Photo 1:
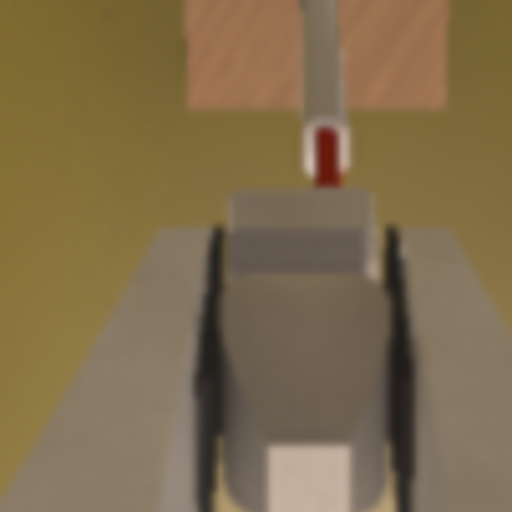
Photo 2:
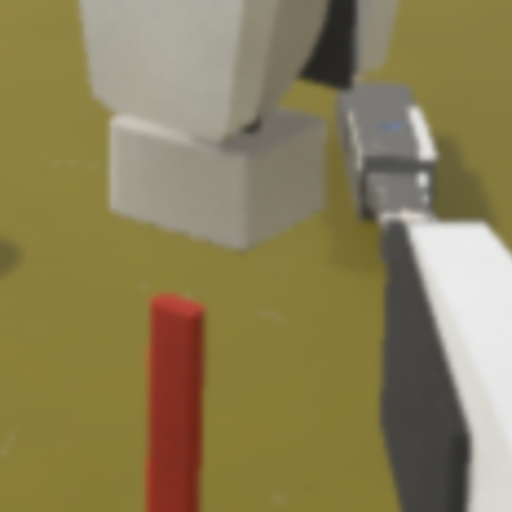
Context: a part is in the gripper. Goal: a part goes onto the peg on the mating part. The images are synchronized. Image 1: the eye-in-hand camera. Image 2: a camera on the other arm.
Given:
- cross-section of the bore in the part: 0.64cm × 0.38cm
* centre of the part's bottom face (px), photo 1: [300, 263]
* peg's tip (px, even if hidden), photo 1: [330, 241]
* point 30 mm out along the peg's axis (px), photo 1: [337, 374]
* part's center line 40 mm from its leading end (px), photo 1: [308, 474]
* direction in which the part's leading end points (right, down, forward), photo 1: [-0.02, -0.32, 0.95]
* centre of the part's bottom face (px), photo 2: [216, 210]
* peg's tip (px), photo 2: [178, 304]
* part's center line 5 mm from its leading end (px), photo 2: [217, 165]
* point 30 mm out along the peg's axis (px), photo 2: [184, 31]
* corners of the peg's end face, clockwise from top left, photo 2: [146, 301], [165, 291], [210, 306], [191, 317]
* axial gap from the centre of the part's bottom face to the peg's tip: 10.1 mm
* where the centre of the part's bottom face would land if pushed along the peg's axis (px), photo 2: [214, 299]
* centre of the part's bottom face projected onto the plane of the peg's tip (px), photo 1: [300, 224]
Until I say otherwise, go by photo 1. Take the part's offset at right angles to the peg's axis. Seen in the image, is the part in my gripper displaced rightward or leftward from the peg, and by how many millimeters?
Leftward, 3.4 mm
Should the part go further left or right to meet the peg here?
right
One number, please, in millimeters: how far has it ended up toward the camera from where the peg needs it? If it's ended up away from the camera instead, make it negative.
+2.3 mm
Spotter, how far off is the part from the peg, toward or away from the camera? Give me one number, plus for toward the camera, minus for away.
+2.3 mm
